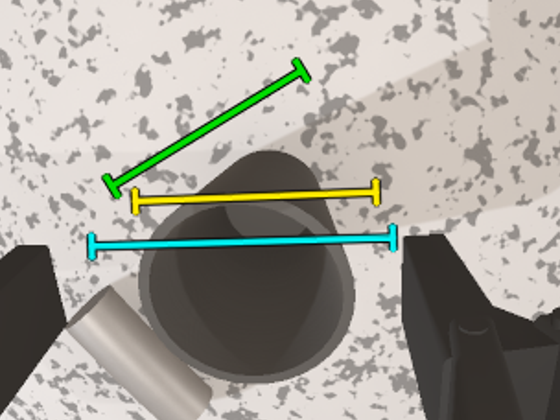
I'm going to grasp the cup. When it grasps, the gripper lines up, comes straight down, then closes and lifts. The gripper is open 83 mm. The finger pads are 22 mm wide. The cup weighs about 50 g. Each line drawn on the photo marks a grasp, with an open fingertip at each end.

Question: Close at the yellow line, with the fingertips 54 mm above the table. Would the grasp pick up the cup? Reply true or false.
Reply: true
